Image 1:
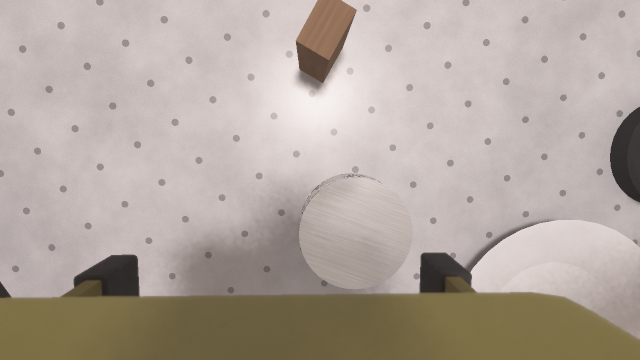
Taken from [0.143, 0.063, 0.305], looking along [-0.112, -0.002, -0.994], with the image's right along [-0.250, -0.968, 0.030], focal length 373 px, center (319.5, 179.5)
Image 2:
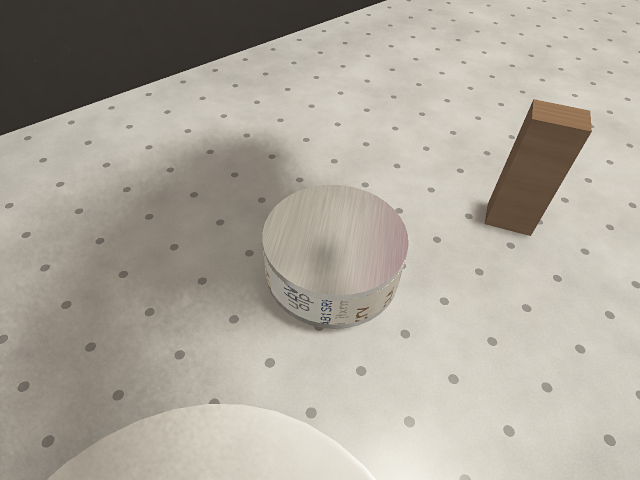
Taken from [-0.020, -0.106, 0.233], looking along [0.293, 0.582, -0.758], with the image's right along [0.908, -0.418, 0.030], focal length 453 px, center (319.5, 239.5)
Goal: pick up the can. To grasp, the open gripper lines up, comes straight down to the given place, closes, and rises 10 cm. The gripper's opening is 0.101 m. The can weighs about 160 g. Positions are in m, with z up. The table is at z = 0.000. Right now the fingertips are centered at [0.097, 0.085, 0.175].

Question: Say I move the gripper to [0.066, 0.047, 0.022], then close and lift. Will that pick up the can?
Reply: Yes

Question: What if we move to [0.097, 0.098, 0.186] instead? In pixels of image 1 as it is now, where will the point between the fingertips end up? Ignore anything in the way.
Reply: [241, 302]

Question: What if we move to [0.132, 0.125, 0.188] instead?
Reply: [128, 223]
